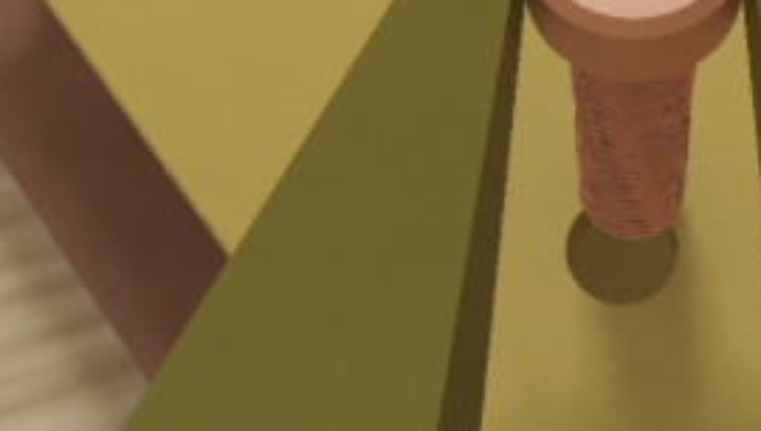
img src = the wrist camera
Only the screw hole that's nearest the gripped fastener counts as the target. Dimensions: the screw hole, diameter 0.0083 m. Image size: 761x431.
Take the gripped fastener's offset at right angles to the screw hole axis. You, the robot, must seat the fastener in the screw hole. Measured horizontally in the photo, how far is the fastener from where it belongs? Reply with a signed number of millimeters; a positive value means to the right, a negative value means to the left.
+1.4 mm

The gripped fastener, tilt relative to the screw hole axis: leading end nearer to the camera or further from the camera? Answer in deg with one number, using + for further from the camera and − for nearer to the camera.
-5

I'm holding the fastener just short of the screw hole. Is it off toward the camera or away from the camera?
It's off away from the camera.

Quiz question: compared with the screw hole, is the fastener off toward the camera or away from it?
Away from it

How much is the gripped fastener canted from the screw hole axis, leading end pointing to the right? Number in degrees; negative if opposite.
-3

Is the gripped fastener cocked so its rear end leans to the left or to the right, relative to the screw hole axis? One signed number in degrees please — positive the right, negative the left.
3
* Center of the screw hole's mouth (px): (621, 248)
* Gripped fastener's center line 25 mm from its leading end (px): (633, 32)
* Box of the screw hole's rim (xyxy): [565, 194, 677, 305]
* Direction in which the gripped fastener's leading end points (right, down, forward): [0.03, 0.53, 0.85]
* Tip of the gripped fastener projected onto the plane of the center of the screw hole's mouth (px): (632, 197)
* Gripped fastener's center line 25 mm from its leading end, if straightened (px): (615, 68)
